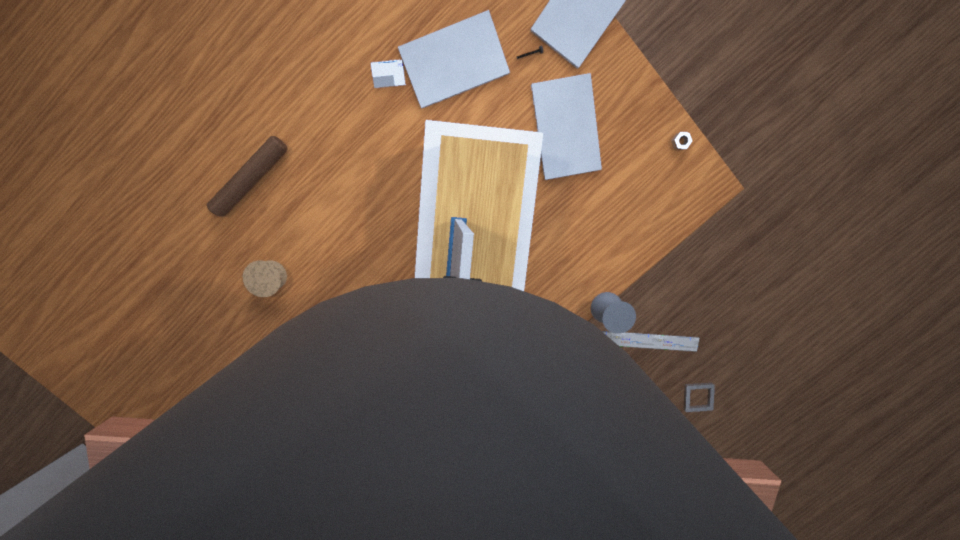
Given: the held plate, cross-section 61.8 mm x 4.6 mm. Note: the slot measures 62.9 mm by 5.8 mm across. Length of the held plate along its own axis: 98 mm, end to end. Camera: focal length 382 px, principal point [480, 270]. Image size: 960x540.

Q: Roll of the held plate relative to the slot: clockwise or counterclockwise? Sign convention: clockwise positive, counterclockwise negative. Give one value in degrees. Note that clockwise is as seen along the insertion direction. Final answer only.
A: 0
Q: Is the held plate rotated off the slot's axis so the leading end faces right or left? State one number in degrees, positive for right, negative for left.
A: -4
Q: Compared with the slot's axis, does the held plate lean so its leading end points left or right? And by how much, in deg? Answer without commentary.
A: 4° left
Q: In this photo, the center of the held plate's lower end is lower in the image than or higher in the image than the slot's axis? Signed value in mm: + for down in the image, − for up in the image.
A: -3
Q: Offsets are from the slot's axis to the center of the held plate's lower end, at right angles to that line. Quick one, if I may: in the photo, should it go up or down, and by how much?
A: Down, 3 mm
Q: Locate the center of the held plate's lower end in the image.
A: [454, 263]
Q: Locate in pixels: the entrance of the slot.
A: [454, 265]
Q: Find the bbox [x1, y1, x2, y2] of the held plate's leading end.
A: [447, 218, 461, 306]
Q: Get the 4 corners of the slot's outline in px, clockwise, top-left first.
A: [454, 221], [462, 222], [454, 307], [447, 306]
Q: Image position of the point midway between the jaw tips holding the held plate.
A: [461, 293]
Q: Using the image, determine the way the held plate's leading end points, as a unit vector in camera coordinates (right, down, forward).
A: [-0.10, -0.19, 0.98]
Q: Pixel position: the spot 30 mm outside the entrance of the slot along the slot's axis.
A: [453, 273]
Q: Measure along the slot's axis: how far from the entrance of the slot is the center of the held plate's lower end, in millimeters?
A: Hard to tell when looking along the axis: probably 0 to 14 mm. A look from the side would help.
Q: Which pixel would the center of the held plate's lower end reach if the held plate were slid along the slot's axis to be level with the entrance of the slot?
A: [455, 261]
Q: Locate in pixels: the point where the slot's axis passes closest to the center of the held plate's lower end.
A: [454, 267]
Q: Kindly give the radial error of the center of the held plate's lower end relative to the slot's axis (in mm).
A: 3
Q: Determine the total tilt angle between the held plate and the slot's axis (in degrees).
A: 4
